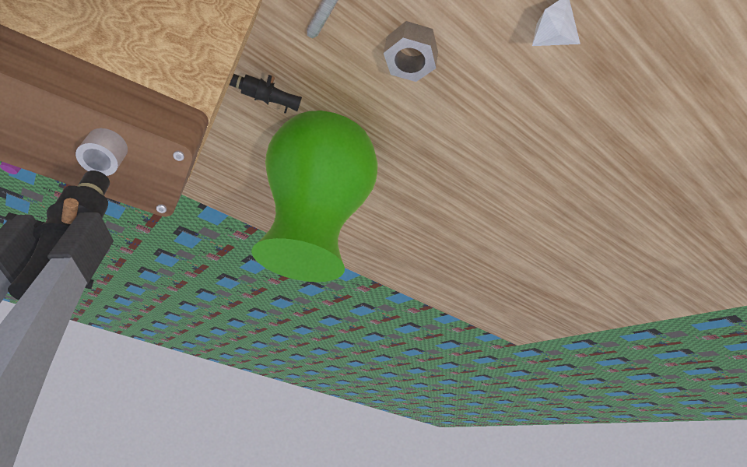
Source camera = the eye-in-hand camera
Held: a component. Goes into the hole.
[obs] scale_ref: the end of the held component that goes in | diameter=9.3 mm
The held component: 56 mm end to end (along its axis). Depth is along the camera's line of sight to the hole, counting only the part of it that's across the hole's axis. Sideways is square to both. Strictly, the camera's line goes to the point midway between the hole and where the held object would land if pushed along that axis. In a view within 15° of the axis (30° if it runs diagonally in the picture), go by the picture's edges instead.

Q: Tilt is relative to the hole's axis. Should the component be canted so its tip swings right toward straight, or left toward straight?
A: Right
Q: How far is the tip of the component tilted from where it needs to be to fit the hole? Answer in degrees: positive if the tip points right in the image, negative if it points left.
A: -3°
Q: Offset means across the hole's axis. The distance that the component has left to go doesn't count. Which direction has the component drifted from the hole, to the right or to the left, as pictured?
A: It has drifted to the right.
